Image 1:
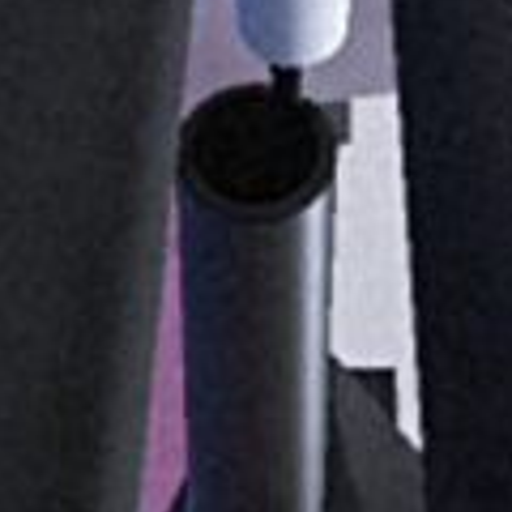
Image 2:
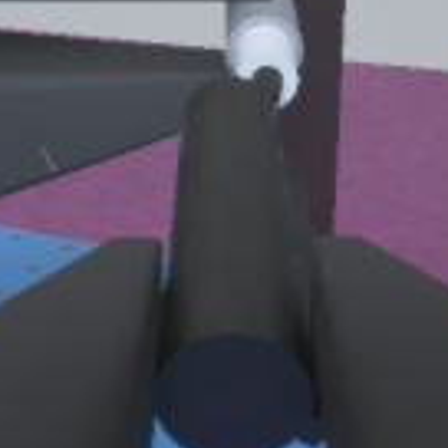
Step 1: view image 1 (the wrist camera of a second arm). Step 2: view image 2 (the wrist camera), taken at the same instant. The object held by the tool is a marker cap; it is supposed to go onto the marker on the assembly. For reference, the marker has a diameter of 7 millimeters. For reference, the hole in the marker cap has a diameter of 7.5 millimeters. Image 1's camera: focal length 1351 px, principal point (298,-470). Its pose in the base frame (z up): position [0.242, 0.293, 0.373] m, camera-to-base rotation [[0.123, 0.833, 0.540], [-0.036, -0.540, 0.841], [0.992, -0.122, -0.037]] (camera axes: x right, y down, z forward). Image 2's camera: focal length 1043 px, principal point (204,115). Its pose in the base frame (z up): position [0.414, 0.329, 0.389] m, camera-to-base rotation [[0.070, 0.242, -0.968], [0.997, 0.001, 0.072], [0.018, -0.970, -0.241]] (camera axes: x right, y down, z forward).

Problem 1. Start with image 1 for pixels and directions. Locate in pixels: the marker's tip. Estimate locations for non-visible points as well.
(290,89)
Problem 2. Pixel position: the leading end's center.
(256,146)
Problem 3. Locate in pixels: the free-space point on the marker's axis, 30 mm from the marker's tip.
(284,383)
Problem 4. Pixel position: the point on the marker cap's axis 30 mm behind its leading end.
(255,442)
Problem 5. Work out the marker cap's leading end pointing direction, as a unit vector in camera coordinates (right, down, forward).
[0.02, -0.89, -0.46]
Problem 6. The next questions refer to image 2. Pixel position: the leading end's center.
(230,119)
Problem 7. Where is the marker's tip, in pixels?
(269,101)
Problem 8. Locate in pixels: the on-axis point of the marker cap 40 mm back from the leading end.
(232,358)
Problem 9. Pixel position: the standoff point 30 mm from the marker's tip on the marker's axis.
(284,252)
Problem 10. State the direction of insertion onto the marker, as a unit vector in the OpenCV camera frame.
[0.02, -0.38, 0.93]
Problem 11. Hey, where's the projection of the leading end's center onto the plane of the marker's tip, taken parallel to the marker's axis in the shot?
(230,119)
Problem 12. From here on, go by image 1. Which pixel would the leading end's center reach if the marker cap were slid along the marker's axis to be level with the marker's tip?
(256,144)
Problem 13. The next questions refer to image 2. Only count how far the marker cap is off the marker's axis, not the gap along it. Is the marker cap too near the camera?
No
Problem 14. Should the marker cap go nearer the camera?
Yes
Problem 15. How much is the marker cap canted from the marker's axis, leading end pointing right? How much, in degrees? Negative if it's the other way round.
0
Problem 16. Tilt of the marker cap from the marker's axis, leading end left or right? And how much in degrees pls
0°
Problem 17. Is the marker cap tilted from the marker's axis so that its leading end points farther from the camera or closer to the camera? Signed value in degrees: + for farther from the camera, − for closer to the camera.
0
